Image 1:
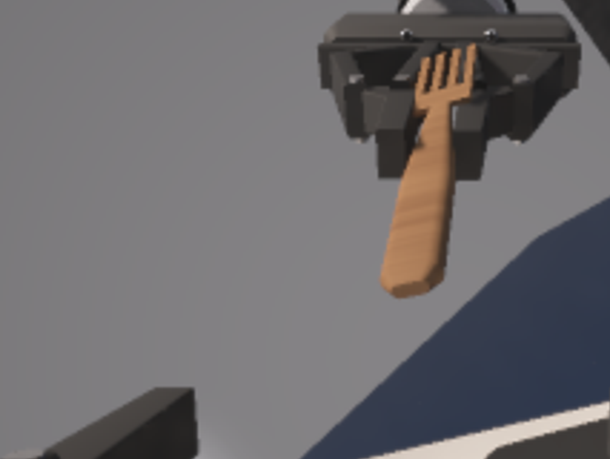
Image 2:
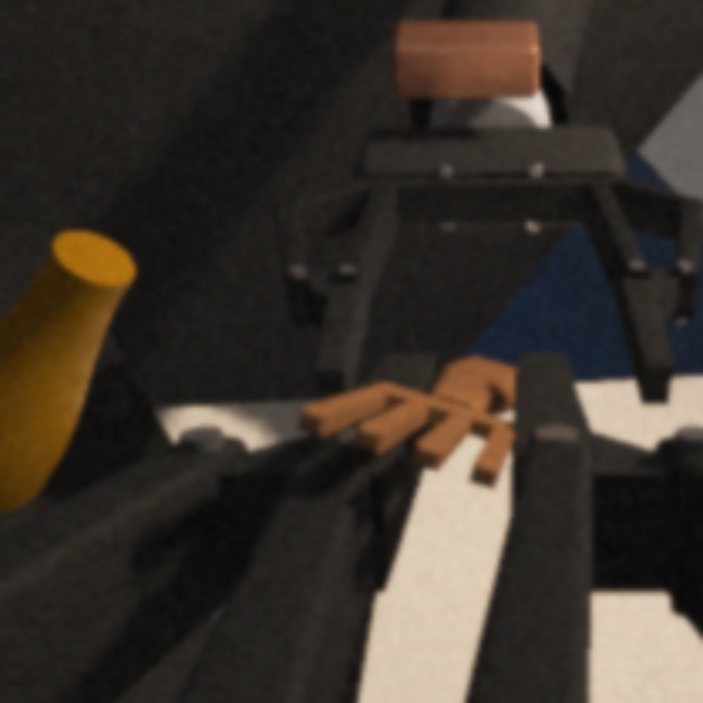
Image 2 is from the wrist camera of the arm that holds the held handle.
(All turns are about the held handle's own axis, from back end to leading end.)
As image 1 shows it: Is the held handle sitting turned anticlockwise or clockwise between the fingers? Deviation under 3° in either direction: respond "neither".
Anticlockwise
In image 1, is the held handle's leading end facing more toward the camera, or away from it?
Toward
